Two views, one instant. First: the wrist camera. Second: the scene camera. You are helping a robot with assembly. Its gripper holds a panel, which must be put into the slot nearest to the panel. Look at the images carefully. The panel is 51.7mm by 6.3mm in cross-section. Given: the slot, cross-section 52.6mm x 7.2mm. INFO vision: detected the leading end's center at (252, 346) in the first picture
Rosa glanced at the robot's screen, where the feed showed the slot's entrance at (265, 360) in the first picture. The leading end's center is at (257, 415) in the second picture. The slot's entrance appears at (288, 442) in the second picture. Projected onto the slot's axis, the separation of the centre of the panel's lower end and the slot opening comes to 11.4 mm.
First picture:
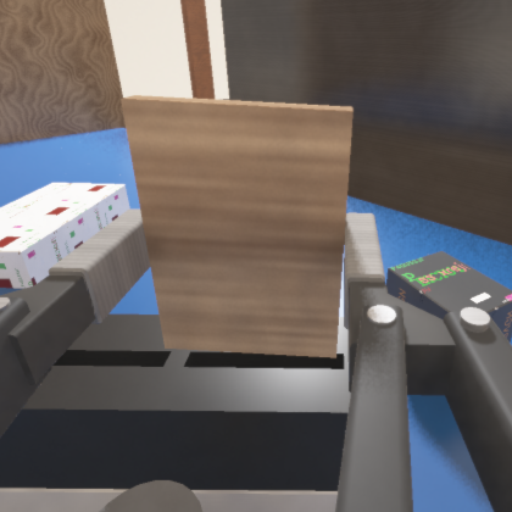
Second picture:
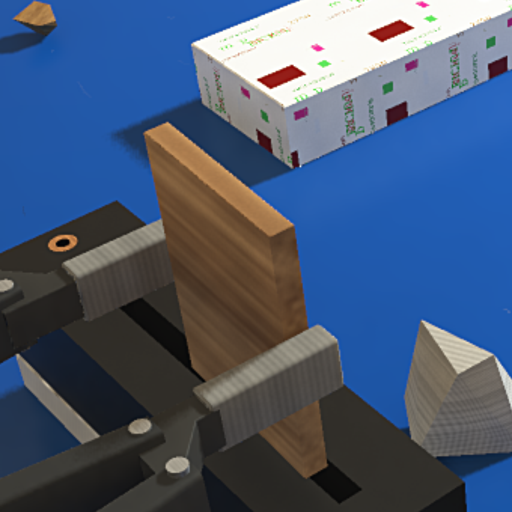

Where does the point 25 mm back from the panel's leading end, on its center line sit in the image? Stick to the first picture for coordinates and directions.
(249, 277)

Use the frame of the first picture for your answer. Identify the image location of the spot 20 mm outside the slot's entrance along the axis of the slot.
(262, 311)

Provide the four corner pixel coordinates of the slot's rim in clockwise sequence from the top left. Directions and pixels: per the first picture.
(190, 351), (343, 353), (344, 369), (183, 367)

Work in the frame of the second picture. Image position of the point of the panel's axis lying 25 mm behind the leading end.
(244, 339)

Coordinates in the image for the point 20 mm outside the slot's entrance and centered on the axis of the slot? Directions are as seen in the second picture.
(278, 383)

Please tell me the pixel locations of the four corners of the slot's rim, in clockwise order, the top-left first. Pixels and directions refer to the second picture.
(220, 397), (242, 385), (362, 489), (339, 504)

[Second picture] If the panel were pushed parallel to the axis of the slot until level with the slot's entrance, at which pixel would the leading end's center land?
(263, 448)

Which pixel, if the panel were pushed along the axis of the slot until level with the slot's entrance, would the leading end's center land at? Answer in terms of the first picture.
(255, 373)

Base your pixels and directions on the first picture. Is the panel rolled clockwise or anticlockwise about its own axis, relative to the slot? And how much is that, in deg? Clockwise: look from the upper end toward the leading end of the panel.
Clockwise, 2 deg

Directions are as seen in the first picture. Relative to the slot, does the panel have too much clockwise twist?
Yes.

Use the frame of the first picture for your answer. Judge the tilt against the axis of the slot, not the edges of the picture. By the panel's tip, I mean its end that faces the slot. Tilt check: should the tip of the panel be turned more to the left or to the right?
right

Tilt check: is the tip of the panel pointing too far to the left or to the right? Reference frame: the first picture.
left

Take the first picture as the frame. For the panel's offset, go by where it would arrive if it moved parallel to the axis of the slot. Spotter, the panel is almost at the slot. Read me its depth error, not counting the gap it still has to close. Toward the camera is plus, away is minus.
+5.3 mm

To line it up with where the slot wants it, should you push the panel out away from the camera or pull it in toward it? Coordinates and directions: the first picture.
Push out

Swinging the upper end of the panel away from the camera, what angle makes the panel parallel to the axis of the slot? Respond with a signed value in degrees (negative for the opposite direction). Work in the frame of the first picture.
1

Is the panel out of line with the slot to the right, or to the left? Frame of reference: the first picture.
left

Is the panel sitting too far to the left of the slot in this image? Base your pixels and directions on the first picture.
Yes

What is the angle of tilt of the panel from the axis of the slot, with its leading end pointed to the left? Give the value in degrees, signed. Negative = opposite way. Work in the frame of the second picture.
0
